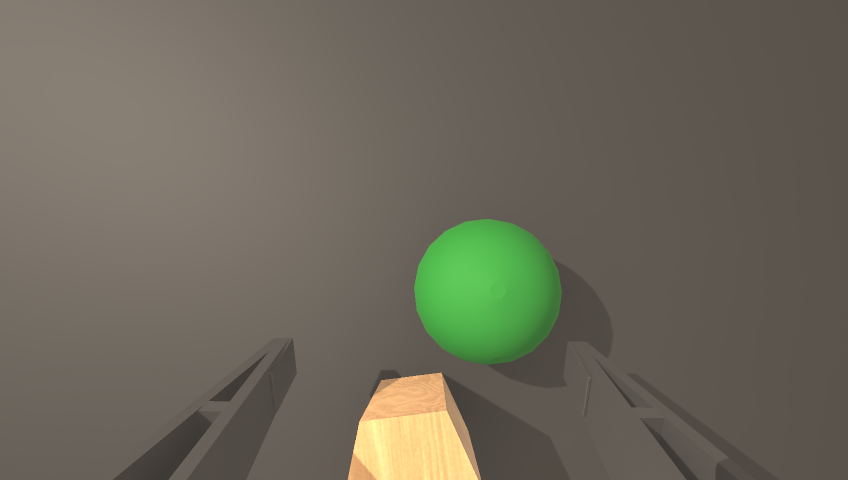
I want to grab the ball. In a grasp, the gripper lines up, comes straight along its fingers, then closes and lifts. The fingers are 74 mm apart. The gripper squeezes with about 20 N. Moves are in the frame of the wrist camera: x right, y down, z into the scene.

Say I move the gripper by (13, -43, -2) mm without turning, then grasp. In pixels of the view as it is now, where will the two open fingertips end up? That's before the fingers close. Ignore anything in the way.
(342, 199) and (617, 201)

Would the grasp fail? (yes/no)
yes
